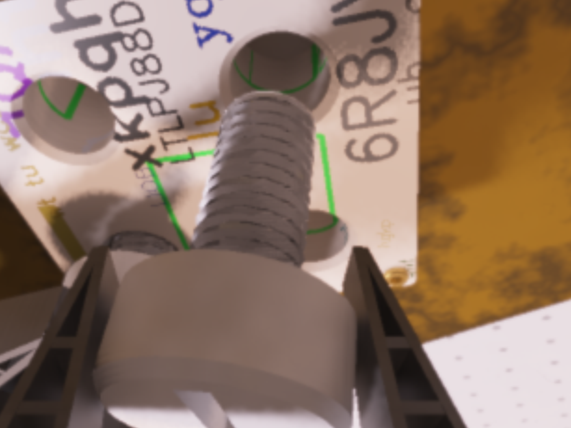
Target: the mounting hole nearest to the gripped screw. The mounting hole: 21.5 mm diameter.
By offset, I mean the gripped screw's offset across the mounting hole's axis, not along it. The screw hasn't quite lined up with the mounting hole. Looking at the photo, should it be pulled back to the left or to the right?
It should be pulled back to the right.

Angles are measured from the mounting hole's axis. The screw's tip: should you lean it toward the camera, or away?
away

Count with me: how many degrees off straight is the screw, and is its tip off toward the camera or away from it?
8 degrees, toward the camera.

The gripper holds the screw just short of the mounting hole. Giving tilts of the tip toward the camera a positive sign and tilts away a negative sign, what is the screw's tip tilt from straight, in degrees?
+8°

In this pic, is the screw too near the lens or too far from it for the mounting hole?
Too far

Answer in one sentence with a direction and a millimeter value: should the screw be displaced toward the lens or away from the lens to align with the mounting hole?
It should be displaced 4.1 mm toward the lens.

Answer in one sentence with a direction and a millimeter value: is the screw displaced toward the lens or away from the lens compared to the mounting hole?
It is displaced 4.1 mm away from the lens.

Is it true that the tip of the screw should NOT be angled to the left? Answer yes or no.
no
